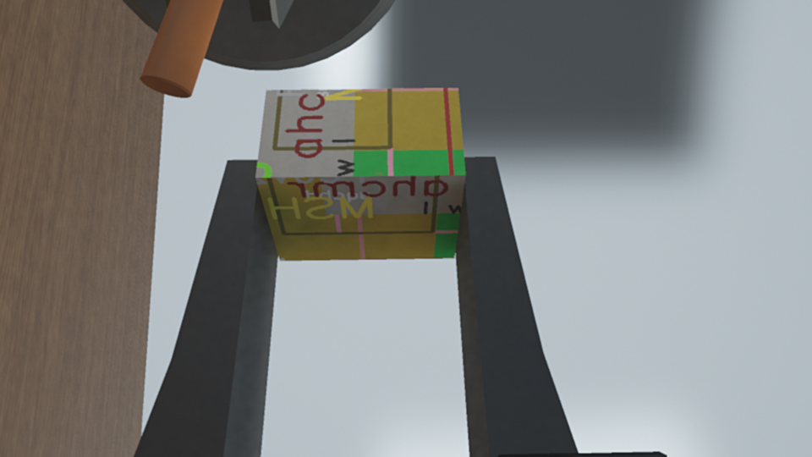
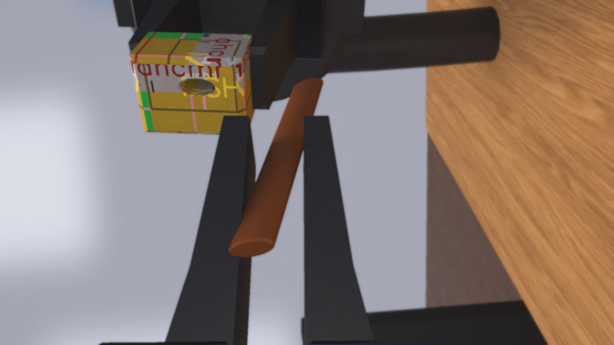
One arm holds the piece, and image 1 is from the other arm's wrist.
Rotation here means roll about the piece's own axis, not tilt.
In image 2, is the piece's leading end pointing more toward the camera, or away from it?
away
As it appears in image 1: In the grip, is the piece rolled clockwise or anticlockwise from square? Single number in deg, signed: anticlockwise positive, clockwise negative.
-24.1
